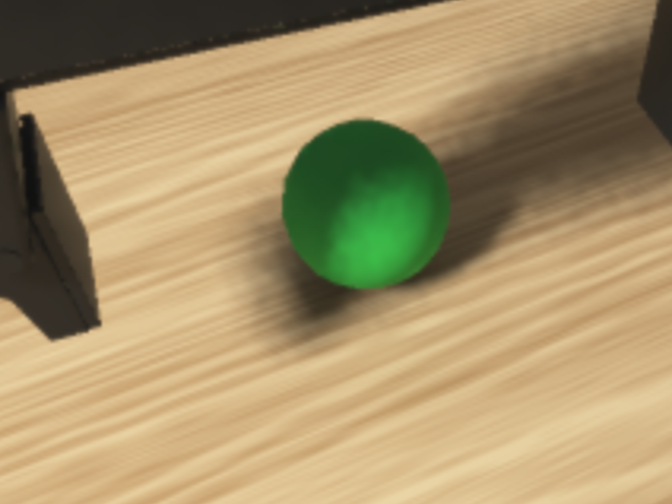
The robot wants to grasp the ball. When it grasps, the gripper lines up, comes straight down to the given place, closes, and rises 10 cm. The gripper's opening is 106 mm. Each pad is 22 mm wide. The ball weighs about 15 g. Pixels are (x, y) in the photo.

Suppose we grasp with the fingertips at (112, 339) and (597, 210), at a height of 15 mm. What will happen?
It's held firmly, and lifts cleanly.
